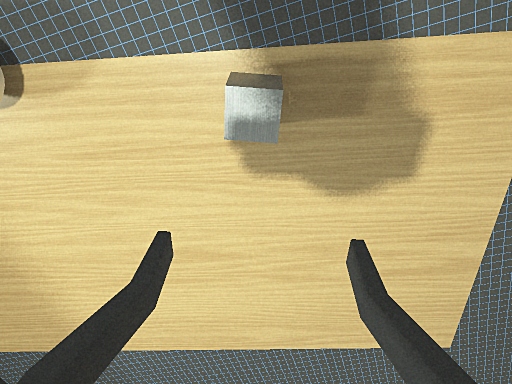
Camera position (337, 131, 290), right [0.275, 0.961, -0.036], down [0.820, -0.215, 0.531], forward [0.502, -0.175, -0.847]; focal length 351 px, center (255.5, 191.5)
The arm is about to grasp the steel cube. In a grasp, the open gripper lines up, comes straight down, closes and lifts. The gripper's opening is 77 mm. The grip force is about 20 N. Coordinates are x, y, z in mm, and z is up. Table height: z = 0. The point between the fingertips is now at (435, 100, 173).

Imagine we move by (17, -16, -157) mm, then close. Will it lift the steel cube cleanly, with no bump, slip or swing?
No.
